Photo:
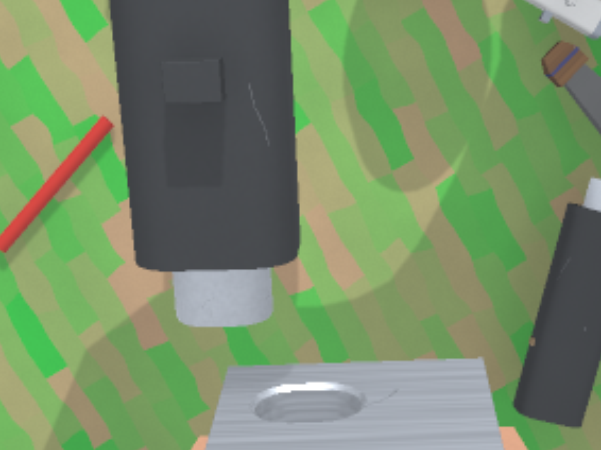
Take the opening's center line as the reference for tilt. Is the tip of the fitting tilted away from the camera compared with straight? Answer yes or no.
no

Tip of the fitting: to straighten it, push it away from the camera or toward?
Away

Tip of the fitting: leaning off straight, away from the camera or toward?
Toward

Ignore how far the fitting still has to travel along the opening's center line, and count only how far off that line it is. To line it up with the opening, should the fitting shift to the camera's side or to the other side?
the camera's side

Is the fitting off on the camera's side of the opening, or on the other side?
the other side

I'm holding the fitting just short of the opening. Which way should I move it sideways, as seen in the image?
Right.

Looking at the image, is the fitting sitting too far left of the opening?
Yes
